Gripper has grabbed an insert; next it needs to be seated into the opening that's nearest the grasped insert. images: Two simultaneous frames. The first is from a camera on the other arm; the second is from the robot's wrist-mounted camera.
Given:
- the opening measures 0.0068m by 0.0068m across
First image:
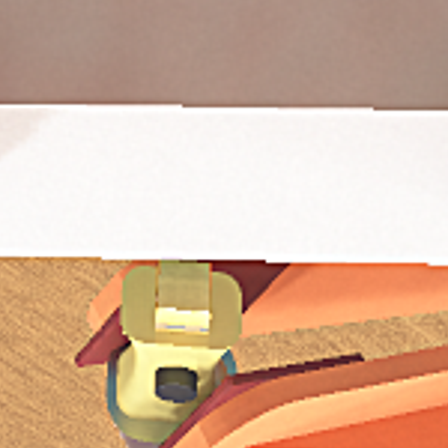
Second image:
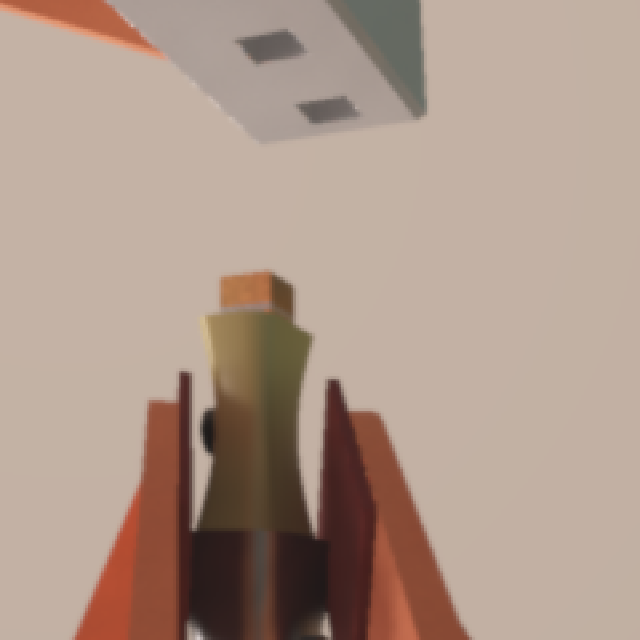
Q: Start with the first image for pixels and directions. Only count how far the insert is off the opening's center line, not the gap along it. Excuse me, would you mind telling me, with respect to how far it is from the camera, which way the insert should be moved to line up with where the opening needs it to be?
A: Farther from the camera
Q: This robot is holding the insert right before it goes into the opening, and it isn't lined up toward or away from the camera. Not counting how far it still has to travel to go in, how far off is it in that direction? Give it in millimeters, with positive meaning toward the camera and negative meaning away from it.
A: +3.5 mm
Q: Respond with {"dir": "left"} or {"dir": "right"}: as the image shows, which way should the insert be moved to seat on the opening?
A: {"dir": "right"}
